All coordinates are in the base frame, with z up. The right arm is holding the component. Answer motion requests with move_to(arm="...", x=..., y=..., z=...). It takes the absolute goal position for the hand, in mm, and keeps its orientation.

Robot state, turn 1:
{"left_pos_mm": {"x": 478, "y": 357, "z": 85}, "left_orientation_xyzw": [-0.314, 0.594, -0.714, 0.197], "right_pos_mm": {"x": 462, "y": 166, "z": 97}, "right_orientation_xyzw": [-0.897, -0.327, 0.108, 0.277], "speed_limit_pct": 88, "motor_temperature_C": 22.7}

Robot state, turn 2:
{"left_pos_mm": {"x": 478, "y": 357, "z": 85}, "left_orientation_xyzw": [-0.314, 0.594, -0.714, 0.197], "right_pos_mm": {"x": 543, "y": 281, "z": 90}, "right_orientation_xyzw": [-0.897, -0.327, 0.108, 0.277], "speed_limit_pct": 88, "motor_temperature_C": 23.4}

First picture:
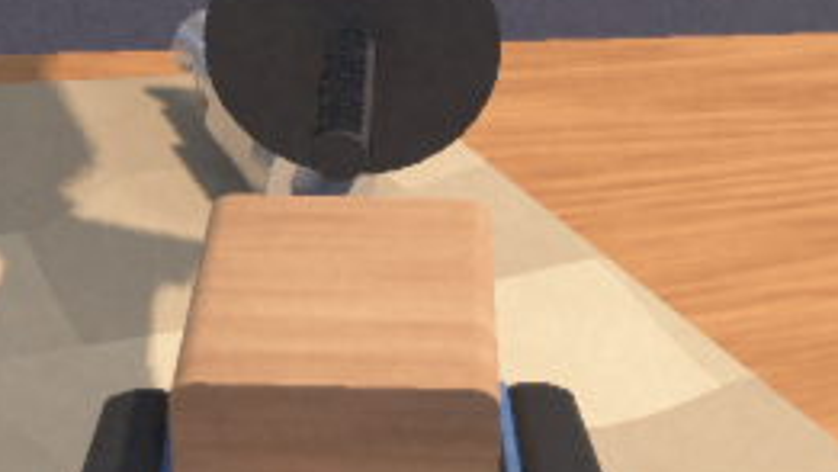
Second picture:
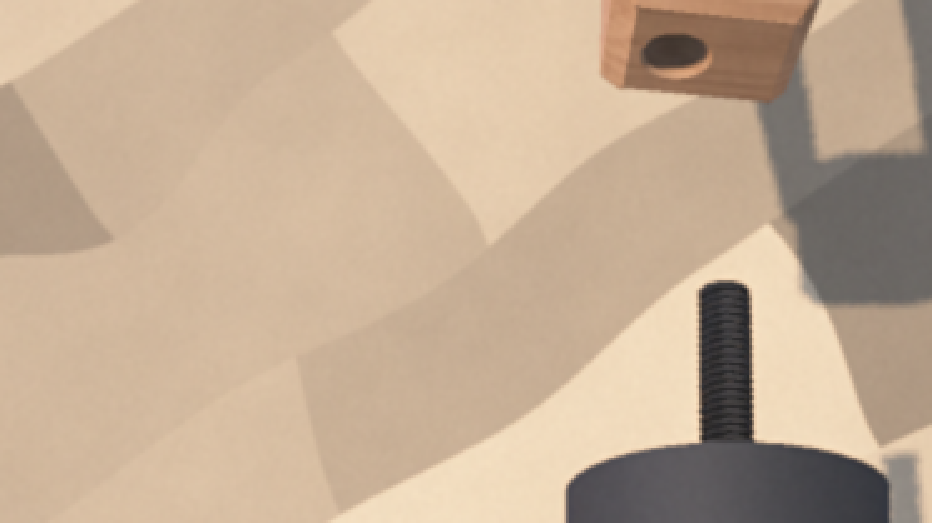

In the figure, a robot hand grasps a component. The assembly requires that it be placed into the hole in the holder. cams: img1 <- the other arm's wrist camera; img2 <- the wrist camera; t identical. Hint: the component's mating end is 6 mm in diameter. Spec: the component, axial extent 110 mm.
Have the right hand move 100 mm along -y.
move_to(arm="right", x=543, y=181, z=90)
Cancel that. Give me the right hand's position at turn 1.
{"x": 462, "y": 166, "z": 97}
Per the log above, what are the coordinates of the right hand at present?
{"x": 543, "y": 281, "z": 90}
